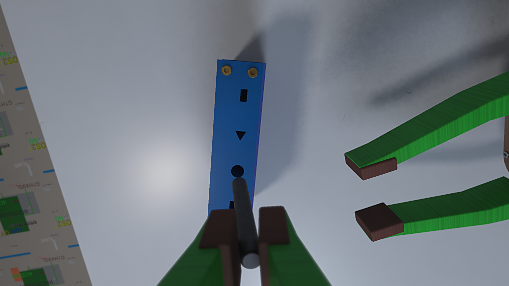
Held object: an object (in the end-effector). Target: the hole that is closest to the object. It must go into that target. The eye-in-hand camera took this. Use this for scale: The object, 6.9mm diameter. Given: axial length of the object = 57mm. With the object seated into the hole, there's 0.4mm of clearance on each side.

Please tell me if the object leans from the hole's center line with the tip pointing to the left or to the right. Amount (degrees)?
Left, 9°
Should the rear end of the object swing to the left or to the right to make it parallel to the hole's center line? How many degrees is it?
Left, 9°
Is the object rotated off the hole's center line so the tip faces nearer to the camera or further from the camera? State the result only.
Nearer
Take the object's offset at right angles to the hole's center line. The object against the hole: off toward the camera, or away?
toward the camera
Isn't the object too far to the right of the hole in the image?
Yes
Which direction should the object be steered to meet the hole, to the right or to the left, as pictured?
It should be steered to the left.
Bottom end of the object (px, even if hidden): [239, 183]
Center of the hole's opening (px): [237, 171]
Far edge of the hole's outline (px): [236, 177]
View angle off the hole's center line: 18°
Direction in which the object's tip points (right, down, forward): [-0.11, -0.30, 0.95]
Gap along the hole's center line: 36.5 mm
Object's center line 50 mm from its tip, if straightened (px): [227, 234]
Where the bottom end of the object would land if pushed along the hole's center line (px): [243, 162]
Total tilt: 10°
